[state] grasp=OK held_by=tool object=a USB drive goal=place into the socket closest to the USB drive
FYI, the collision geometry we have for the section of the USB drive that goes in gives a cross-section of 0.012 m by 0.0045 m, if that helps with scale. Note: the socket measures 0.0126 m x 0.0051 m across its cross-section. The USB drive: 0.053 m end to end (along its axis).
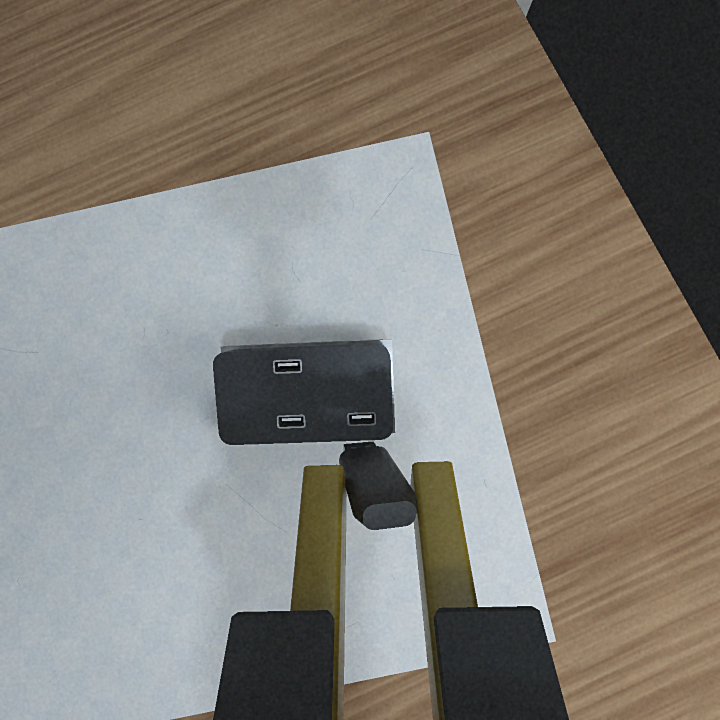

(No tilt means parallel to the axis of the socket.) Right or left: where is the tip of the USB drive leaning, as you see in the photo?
left
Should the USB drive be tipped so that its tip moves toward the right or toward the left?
Its tip should move toward the right.
